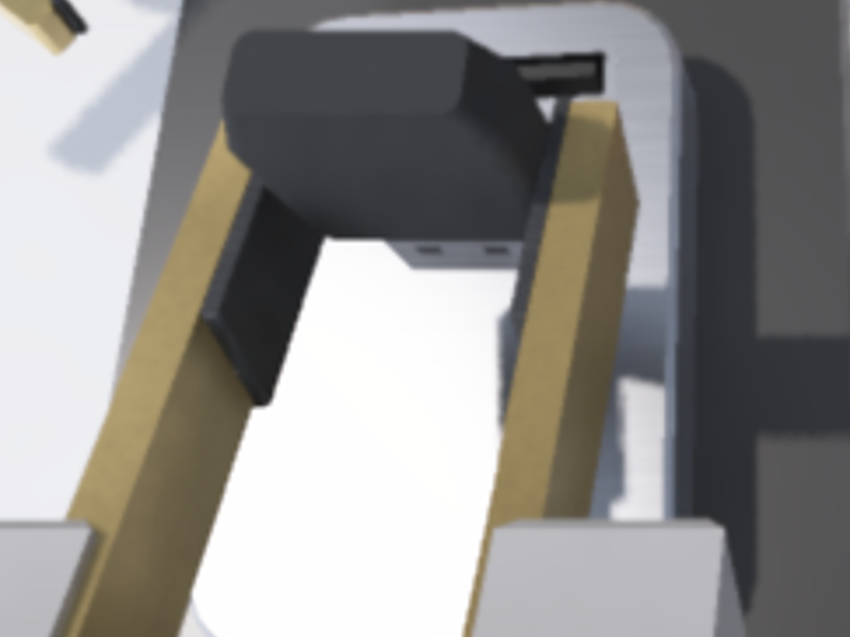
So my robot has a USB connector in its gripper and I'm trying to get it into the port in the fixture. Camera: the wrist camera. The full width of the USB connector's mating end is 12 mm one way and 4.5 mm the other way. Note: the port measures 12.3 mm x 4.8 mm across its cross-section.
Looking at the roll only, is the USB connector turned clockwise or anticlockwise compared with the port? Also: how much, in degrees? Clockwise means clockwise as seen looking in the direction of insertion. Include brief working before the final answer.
Across its leading end, its midline runs from (412, 244) to (557, 244)
Matched to the port, that would run from (412, 248) to (558, 240)
So it's rolled about 3° clockwise
Answer: Clockwise, 3 degrees

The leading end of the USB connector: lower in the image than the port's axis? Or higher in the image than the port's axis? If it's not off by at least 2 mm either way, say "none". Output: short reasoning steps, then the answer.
Leading end at (485, 244), port at (542, 76)
Gap along the axis ≈ 16.1 mm
Pushed straight in, it lands at (528, 298)
Its miss has a component of 223.2 px toward the bottom of the picture
Scale that way ≈ 10.17 px/mm
Offset = 223.2 / 10.17 = 21.9 mm
Answer: Lower

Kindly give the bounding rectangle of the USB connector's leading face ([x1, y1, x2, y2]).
[408, 218, 560, 271]

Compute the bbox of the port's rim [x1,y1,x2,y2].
[477, 51, 606, 103]

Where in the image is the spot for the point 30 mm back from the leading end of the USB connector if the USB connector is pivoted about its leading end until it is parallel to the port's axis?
(374, 107)

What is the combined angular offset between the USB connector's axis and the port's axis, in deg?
0 degrees
